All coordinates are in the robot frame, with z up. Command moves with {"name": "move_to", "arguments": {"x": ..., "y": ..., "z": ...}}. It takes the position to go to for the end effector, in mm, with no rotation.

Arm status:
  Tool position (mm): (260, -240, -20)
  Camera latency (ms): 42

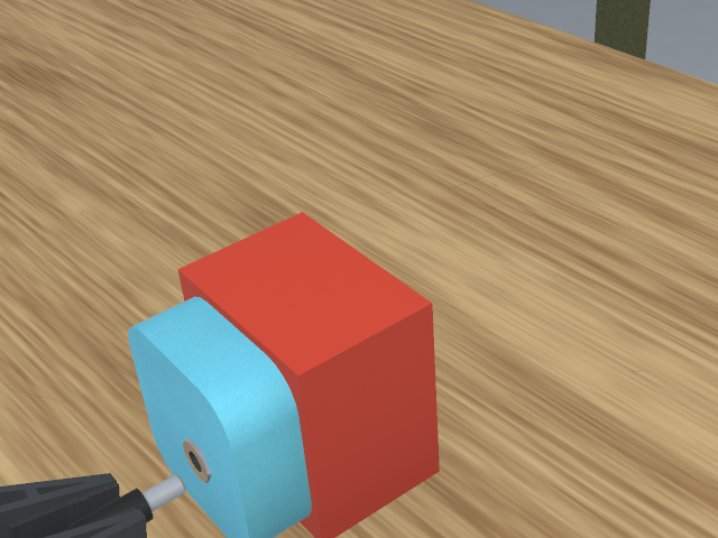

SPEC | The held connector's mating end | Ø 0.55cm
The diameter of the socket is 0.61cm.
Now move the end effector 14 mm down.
{"name": "move_to", "arguments": {"x": 260, "y": -240, "z": -34}}
